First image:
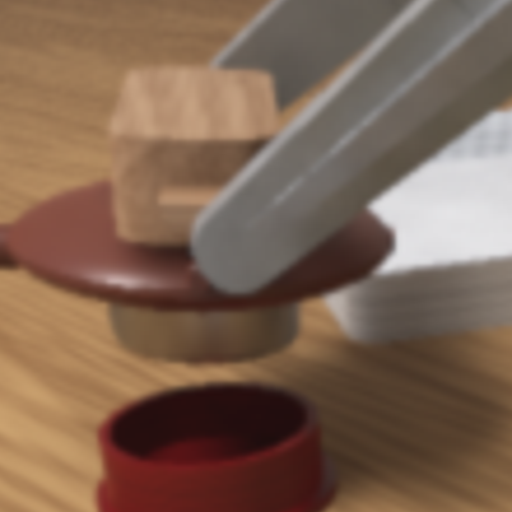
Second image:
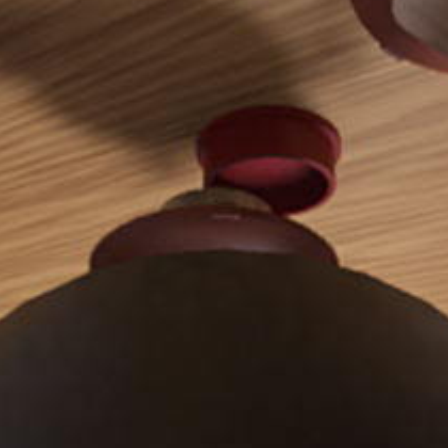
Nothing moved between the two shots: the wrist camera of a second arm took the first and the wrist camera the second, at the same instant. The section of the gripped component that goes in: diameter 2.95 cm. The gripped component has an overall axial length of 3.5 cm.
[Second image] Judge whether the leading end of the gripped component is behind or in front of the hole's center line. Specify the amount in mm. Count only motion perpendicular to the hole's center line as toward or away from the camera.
2.2 mm in front

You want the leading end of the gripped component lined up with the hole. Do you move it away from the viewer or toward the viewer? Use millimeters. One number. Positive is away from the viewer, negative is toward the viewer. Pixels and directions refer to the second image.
2.2

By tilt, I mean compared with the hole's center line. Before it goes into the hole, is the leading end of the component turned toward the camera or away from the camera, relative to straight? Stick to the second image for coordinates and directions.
away

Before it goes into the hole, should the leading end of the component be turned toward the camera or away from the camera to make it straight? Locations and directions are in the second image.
toward

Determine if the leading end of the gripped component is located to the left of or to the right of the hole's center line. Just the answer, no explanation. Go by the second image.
Left

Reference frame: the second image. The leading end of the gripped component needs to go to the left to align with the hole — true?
No
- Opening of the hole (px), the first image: (208, 422)
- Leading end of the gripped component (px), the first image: (207, 333)
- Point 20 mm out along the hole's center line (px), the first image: (192, 294)
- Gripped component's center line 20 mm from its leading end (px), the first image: (202, 205)
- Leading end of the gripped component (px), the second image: (215, 219)
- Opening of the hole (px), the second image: (269, 189)
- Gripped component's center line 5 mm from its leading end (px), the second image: (215, 237)
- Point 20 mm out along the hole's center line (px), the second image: (270, 263)
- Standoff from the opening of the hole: 9.3 mm
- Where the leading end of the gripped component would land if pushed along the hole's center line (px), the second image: (216, 185)
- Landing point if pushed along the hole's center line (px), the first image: (214, 389)
